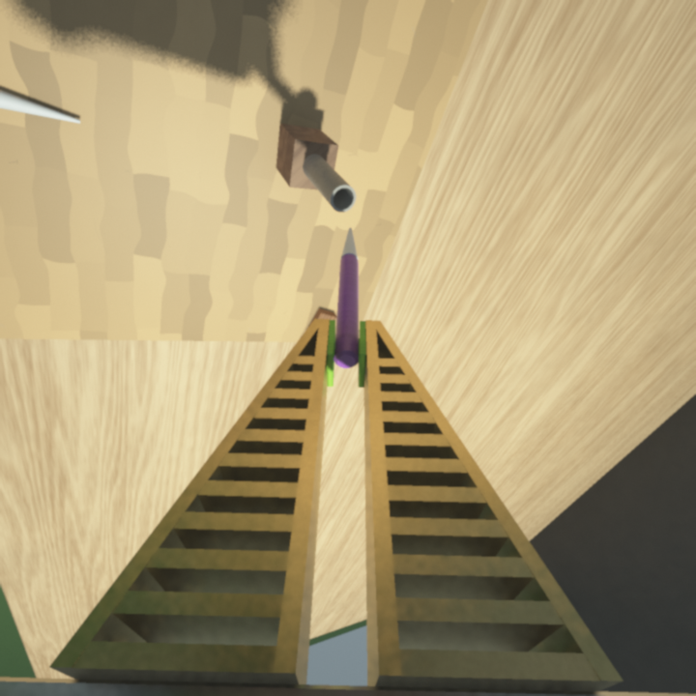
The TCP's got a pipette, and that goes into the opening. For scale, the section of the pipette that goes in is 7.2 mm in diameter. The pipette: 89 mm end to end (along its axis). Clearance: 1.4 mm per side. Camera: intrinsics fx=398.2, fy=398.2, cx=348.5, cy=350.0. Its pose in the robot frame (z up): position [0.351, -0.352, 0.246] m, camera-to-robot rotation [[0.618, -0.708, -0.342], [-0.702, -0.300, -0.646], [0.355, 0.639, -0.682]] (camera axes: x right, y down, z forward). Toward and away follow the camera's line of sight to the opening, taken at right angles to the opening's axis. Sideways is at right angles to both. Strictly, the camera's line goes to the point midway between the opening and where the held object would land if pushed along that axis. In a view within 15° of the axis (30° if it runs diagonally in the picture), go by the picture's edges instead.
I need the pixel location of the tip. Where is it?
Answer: (350, 229)
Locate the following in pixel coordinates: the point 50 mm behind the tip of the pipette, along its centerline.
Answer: (348, 289)
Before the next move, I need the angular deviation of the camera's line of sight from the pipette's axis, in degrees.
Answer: 25°
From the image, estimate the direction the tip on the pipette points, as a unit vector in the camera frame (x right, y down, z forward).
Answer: [0.02, -0.66, 0.75]
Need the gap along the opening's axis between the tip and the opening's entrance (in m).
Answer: 0.0089 m
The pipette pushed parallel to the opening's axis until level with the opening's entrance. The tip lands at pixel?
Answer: (343, 221)
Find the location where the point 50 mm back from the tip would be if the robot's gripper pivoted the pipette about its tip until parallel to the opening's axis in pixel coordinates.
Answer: (398, 287)
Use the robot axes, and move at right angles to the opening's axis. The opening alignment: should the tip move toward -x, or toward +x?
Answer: +x
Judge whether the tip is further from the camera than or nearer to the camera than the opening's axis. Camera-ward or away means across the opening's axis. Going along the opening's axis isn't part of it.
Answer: Further
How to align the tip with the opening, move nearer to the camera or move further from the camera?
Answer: Nearer
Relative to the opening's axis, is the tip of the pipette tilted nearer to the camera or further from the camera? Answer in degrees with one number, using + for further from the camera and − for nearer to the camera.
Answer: 15
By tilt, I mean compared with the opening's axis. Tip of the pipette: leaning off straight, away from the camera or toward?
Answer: Away
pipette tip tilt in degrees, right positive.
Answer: 16
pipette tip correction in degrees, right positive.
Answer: -16
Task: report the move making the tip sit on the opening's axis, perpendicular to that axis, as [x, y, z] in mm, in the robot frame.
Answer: [7.9, 6.9, 0.0]
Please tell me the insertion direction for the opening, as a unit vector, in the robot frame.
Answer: [0.00, 0.00, -1.00]
